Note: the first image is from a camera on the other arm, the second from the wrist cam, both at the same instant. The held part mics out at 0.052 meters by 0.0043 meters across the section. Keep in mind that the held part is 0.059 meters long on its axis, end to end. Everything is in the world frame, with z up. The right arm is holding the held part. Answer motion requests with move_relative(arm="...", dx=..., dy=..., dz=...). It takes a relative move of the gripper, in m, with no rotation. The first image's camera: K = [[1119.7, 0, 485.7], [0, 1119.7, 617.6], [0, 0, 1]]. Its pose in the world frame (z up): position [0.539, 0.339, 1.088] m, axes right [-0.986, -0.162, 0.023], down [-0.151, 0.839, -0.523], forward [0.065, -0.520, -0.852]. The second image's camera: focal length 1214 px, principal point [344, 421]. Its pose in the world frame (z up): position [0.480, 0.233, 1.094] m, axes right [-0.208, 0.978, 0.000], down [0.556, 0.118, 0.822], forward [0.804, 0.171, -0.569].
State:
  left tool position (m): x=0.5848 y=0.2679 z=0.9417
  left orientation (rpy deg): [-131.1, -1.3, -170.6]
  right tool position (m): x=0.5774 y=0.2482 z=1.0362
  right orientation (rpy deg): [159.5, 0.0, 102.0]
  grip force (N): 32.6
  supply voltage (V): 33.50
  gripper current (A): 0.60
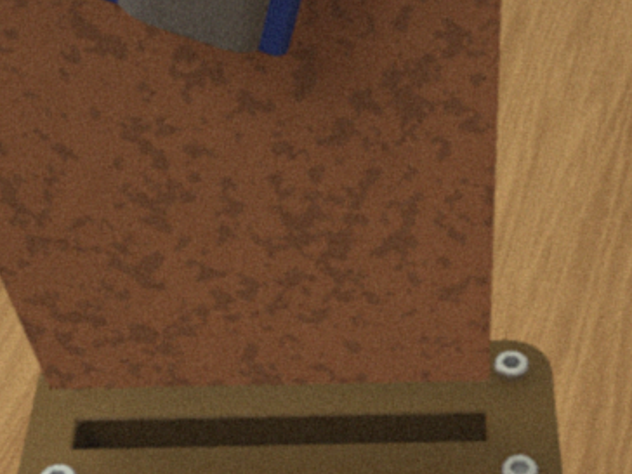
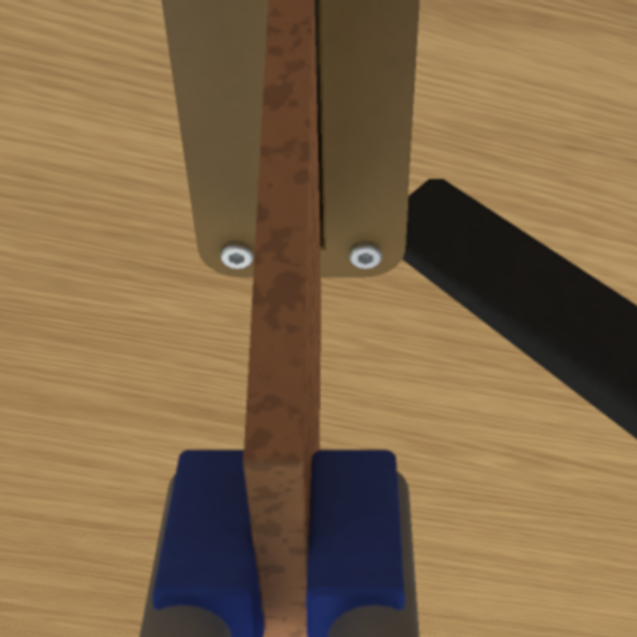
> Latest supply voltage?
33.50 V

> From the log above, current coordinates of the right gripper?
x=0.5774 y=0.2482 z=1.0362
